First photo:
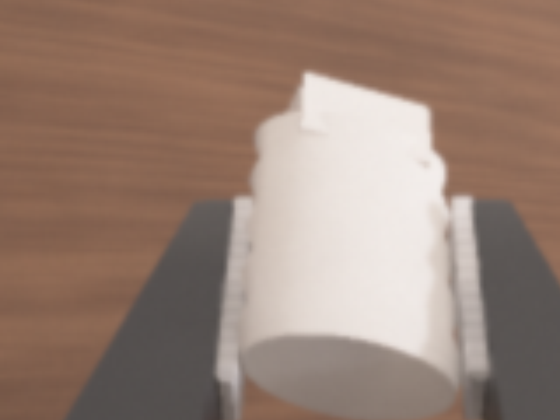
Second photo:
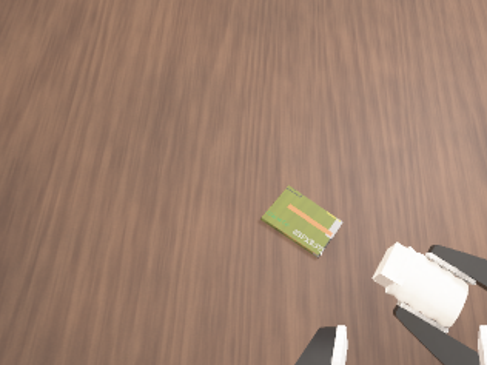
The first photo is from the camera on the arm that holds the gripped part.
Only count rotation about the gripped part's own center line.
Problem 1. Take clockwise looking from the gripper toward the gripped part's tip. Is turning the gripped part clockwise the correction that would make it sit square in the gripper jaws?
No
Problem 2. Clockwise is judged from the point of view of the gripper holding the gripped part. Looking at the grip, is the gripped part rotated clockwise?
Yes
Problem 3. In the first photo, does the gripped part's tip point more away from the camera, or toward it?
Away
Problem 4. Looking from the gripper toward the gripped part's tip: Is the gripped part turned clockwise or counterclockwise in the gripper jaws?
Clockwise
